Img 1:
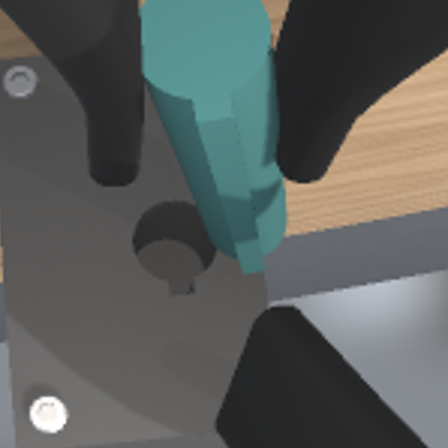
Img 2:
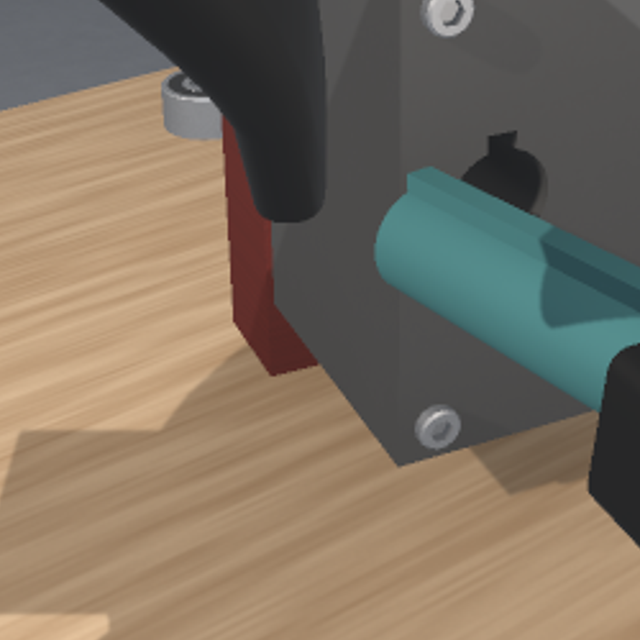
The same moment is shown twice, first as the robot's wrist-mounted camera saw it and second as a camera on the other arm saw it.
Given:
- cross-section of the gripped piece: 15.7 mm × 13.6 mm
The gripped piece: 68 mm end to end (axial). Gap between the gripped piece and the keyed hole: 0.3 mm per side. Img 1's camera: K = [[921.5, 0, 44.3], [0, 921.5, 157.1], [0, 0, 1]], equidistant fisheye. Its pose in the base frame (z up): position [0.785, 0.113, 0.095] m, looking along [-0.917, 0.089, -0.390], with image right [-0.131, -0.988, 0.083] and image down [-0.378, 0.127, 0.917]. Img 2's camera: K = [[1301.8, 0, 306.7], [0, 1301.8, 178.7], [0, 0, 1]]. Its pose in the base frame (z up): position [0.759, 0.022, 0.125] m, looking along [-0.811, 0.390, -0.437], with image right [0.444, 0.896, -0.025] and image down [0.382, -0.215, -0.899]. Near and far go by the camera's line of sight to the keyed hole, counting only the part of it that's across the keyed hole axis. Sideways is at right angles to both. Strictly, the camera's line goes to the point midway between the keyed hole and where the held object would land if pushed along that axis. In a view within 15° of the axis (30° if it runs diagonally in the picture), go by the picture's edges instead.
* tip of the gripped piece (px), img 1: [246, 220]
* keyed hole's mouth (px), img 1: [175, 240]
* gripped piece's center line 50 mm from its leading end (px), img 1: [219, 106]
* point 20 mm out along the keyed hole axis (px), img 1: [185, 199]
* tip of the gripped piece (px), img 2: [419, 237]
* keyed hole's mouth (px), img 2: [499, 200]
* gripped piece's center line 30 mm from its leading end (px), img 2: [601, 338]
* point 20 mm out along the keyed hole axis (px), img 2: [589, 273]
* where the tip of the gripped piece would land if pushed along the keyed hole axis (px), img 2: [413, 231]
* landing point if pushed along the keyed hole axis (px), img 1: [244, 223]
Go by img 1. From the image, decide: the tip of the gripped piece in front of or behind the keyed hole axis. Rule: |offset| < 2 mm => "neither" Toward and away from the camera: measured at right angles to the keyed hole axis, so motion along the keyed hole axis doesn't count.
behind
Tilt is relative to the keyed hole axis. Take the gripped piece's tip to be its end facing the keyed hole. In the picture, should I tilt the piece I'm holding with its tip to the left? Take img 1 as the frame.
Yes
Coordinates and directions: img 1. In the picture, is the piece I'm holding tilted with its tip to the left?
No
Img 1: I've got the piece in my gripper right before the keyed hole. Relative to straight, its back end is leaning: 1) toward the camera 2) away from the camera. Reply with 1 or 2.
1
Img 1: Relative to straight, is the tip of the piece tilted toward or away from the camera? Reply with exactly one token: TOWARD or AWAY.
AWAY
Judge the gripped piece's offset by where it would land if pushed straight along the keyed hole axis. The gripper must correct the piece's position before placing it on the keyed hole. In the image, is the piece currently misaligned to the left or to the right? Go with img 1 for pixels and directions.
To the right
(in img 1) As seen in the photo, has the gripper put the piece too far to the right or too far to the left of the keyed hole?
It has put it too far to the right.
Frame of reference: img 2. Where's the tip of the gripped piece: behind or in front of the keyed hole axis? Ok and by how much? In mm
in front, 7 mm
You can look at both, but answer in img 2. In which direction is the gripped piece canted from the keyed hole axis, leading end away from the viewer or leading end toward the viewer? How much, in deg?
toward, 7°
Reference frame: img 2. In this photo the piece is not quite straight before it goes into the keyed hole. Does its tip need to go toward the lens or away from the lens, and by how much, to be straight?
Away from the lens, 7°
